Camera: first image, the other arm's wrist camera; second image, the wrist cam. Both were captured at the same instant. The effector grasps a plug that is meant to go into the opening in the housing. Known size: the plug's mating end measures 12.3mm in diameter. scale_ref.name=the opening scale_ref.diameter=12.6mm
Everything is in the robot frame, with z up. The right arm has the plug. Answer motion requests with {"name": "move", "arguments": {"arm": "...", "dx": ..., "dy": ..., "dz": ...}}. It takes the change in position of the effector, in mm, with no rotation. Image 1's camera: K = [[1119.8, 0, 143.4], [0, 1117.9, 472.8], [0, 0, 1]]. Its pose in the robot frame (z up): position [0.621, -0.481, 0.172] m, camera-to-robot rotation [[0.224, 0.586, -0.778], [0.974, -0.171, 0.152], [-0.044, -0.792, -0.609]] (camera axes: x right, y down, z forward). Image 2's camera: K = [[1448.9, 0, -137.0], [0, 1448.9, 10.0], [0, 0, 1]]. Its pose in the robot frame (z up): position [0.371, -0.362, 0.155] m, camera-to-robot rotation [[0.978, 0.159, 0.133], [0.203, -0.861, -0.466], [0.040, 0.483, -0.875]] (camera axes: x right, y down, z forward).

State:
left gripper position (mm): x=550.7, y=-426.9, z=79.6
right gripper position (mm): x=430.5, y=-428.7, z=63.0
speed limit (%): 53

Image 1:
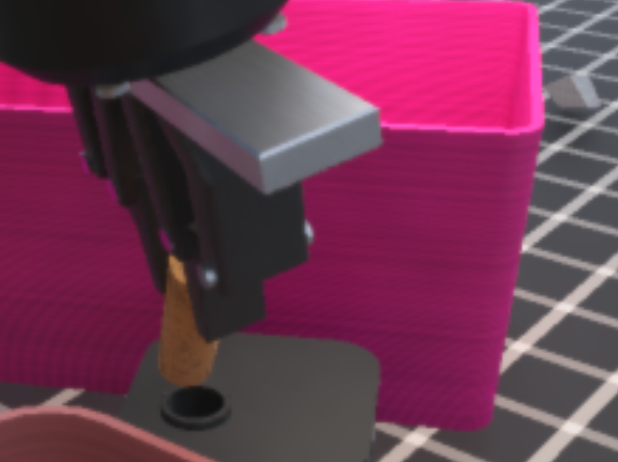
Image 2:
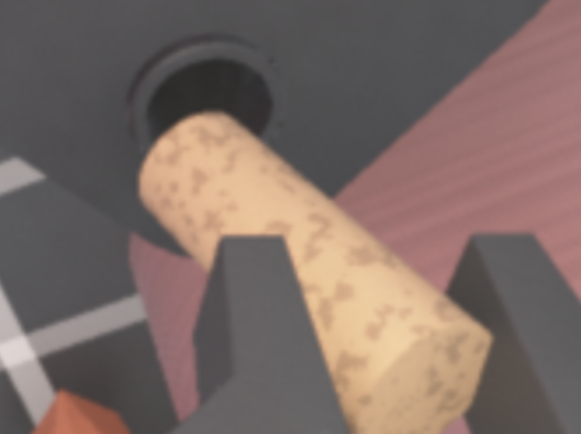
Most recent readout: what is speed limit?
53%
